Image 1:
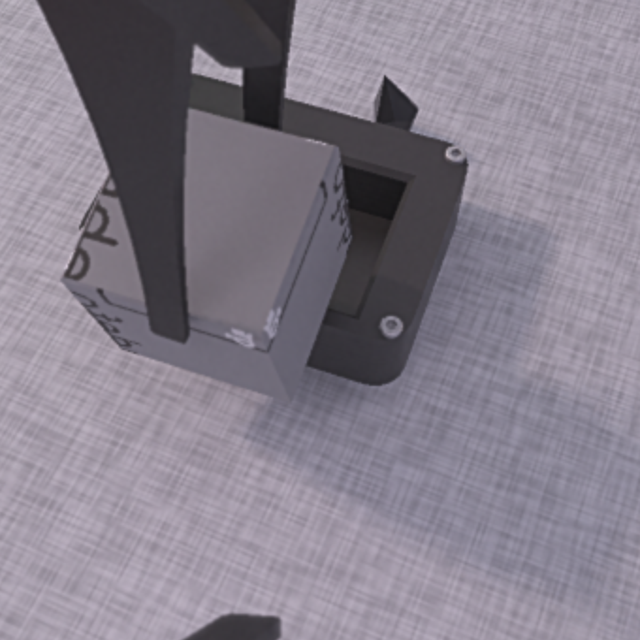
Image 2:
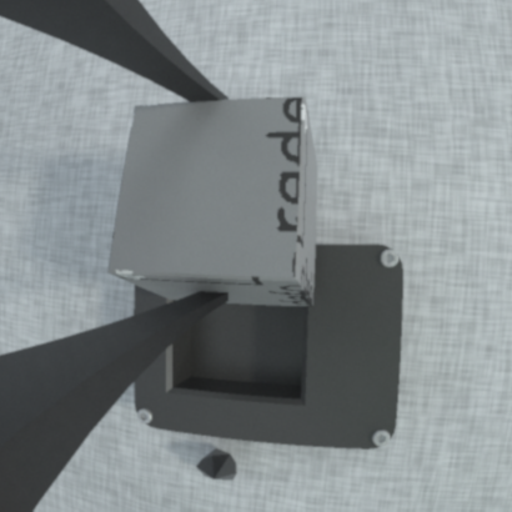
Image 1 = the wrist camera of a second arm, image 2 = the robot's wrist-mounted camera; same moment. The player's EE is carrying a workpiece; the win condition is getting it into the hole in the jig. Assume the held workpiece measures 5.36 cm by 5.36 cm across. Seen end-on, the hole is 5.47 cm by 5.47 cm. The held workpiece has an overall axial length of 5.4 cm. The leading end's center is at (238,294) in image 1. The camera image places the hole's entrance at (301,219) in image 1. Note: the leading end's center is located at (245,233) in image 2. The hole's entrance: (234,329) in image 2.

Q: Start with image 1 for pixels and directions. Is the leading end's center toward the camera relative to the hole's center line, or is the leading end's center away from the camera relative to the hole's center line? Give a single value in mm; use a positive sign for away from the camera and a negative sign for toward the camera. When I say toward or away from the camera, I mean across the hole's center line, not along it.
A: -32

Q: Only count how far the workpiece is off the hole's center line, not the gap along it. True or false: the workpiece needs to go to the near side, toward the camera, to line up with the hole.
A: False

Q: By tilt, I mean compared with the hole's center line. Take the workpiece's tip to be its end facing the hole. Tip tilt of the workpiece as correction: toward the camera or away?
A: As correction, the tip should be tilted 10.4° toward the camera.

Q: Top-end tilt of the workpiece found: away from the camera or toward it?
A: The top end is tilted 10.4° toward the camera.

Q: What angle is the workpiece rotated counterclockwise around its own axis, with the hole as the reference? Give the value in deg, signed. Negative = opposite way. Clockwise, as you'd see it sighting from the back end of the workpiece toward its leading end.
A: -0.4

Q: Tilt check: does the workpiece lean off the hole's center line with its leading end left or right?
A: Right

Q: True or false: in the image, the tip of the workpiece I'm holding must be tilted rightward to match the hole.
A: False
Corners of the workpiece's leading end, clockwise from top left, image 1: (190,196), (349,240), (290,400), (125,348)
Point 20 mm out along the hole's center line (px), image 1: (300,178)
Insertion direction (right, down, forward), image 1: [0.00, 0.47, 0.88]
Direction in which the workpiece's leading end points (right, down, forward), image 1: [0.11, 0.30, 0.95]
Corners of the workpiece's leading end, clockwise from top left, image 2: (188,171), (315,170), (310,304), (173,298)
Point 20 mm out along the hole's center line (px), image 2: (218,336)
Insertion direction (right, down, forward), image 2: [0.26, 0.09, 0.96]
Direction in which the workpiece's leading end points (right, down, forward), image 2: [0.21, 0.30, 0.93]
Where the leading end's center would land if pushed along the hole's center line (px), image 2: (250,234)
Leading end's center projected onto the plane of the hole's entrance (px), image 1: (239,308)

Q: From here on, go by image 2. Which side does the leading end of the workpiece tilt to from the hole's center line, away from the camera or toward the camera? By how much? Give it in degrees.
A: 4.4 deg away

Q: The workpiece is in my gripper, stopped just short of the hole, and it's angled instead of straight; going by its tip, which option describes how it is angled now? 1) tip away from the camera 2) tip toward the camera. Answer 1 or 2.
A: 1
